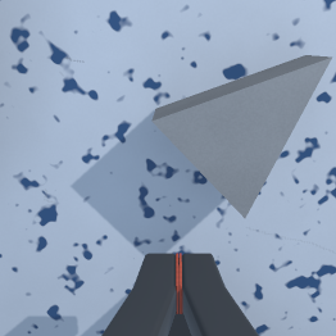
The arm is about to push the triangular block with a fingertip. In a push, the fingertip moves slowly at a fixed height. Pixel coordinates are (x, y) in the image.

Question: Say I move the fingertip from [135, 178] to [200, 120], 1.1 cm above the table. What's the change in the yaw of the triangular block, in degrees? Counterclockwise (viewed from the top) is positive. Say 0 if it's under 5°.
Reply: -20
